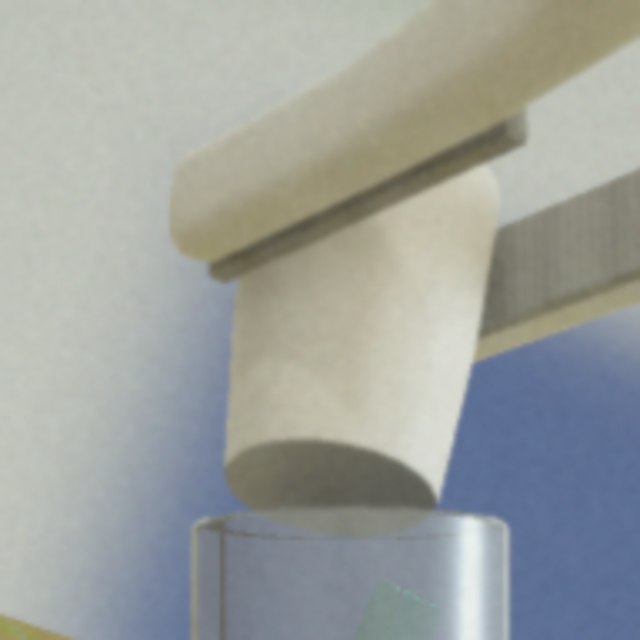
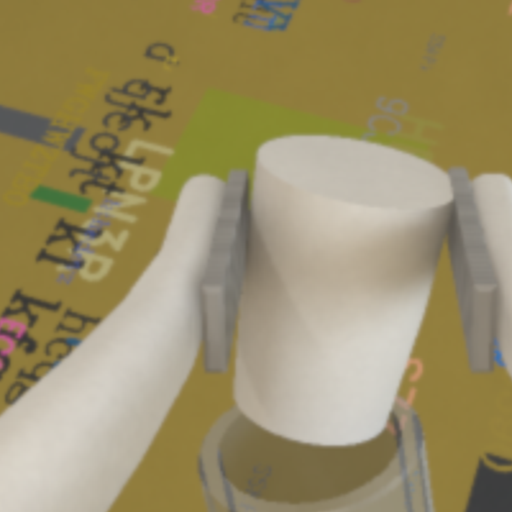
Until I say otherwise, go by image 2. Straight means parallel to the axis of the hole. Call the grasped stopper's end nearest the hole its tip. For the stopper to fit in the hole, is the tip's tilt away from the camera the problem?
No

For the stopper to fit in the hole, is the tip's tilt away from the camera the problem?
No

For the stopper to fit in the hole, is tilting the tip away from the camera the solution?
Yes

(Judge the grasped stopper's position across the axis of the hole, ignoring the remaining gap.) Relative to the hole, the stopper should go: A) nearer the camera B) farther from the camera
A

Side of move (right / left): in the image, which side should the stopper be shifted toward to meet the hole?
Left

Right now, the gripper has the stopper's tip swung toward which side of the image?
Left
